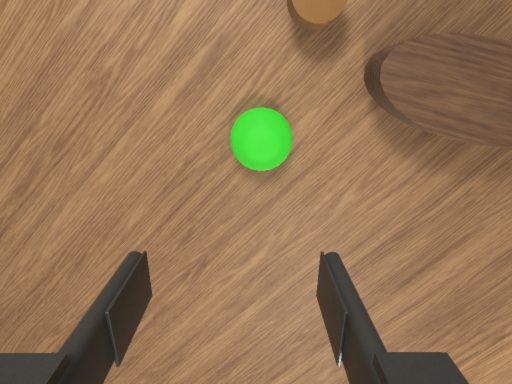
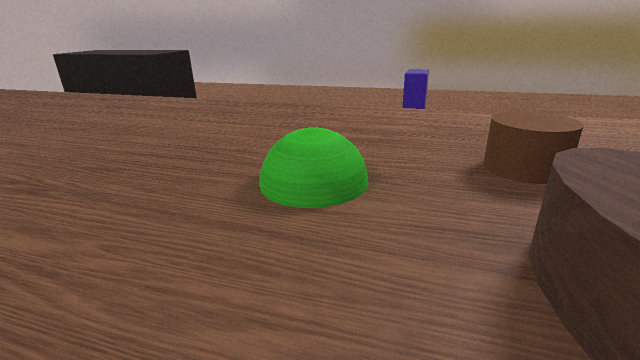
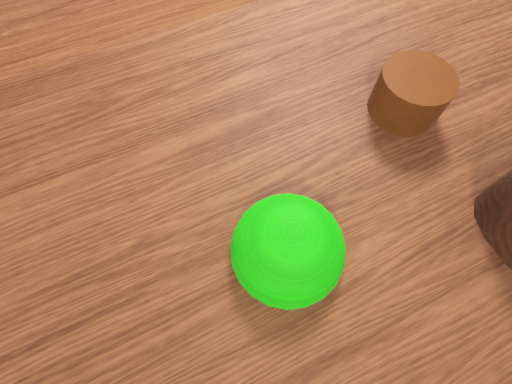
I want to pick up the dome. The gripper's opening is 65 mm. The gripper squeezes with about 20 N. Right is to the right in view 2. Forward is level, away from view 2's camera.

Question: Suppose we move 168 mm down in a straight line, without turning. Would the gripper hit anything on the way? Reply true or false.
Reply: false
